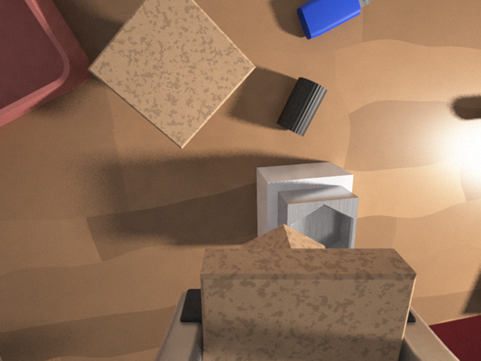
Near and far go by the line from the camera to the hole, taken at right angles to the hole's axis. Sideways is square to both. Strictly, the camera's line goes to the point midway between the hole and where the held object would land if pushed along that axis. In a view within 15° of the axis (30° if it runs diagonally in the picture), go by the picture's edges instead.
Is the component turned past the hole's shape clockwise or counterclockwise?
clockwise
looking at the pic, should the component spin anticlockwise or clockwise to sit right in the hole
anticlockwise
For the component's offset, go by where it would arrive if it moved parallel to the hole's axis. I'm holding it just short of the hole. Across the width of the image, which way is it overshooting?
To the left.
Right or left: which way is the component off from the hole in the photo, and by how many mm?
Left, 24.2 mm
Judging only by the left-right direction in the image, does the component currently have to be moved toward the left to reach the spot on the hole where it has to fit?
No
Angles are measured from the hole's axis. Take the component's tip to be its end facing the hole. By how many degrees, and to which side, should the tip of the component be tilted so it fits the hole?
7.3° to the left
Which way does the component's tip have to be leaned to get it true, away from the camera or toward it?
Toward
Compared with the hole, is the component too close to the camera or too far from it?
Too close
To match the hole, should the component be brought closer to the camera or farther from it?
Farther
